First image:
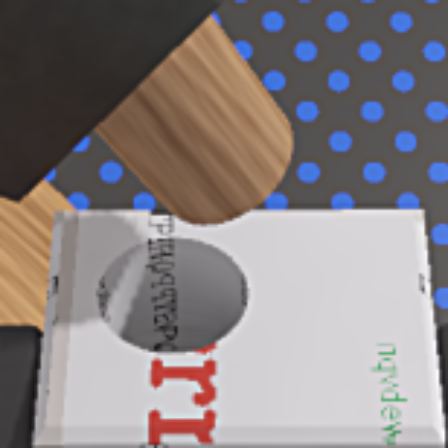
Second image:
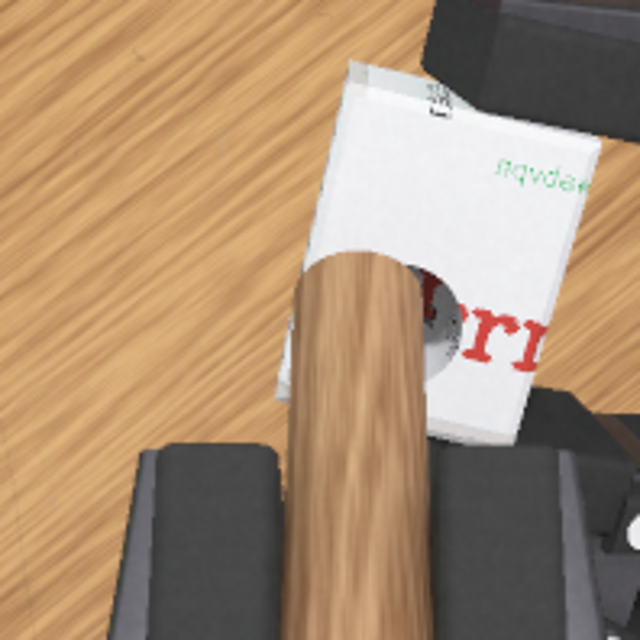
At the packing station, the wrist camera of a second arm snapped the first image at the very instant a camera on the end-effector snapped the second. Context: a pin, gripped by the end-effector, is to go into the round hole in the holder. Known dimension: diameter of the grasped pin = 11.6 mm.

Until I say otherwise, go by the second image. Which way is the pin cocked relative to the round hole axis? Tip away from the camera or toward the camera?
toward
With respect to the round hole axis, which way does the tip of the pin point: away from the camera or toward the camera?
toward
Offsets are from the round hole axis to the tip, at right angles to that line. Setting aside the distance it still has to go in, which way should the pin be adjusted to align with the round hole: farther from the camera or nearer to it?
Farther
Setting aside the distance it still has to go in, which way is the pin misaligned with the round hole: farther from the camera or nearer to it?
Nearer
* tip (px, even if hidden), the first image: [228, 166]
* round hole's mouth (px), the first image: [172, 294]
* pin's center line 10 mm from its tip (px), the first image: [166, 89]
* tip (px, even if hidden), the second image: [357, 295]
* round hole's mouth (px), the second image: [398, 326]
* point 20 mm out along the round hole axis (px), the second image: [402, 392]
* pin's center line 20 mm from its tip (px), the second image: [357, 461]
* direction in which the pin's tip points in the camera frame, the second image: [0.01, -0.76, 0.65]
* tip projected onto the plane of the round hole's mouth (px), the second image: [358, 269]
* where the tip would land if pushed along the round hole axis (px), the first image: [229, 247]
